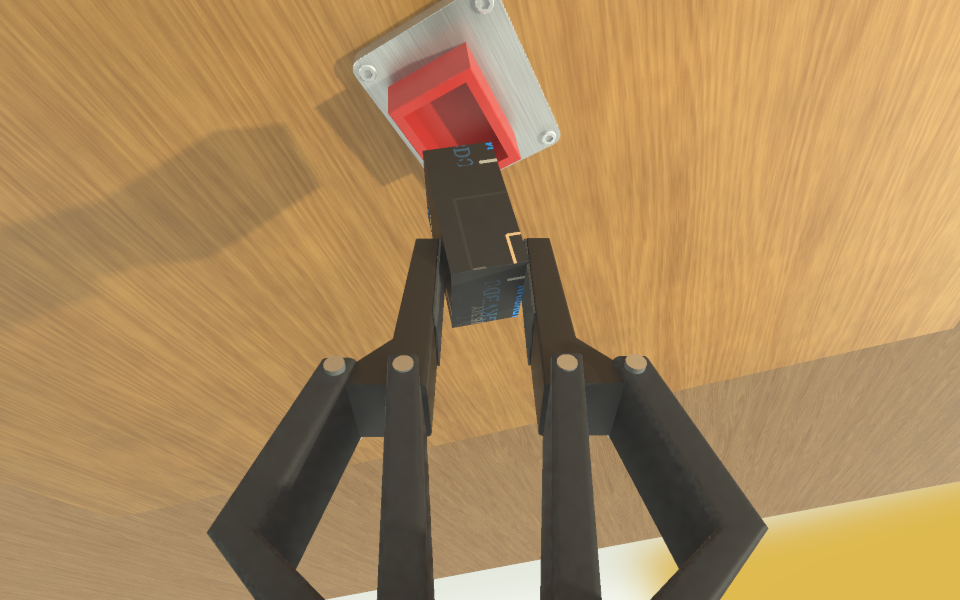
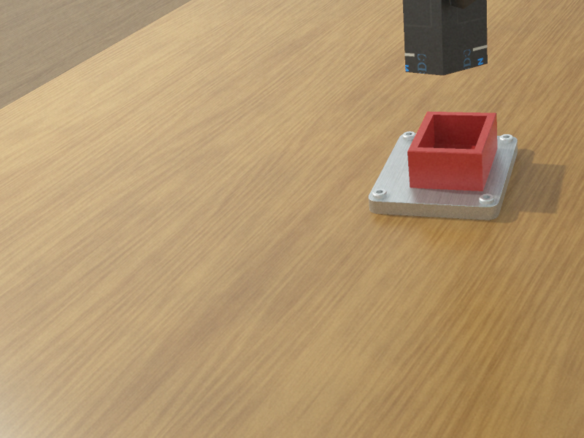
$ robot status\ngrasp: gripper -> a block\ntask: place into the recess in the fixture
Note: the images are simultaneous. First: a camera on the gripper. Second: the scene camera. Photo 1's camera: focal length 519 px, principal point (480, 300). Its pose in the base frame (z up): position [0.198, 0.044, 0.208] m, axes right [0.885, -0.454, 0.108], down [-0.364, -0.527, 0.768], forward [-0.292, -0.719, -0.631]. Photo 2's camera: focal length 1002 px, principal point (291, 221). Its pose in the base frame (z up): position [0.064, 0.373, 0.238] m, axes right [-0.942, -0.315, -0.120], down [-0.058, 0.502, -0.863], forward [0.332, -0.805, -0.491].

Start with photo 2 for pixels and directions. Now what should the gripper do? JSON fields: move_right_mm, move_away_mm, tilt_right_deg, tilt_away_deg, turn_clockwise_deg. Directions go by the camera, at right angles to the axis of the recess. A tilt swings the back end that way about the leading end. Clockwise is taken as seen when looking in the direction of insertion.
{"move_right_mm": 1.6, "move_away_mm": 7.0, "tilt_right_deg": -1, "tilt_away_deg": -12, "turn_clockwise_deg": -28}

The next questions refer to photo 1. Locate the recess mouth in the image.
(458, 137)

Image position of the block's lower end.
(457, 181)

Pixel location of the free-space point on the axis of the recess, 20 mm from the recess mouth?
(462, 168)

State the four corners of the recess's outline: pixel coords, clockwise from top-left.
(403, 117), (465, 82), (508, 157), (452, 185)

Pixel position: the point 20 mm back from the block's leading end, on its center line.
(469, 227)

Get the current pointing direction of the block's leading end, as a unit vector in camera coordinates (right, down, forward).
[-0.22, -0.85, 0.48]

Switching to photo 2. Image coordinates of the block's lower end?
(446, 67)

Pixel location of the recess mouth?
(453, 131)

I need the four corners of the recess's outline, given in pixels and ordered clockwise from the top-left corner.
(433, 114), (487, 115), (474, 149), (417, 147)

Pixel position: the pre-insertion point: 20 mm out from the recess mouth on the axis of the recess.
(451, 93)

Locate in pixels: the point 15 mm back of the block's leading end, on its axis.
(445, 35)

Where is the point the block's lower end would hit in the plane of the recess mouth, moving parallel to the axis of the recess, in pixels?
(450, 137)

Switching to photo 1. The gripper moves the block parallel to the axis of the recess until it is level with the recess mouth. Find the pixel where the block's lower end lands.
(449, 123)

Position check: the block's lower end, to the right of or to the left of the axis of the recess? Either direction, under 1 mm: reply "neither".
left

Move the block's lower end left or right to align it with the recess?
right
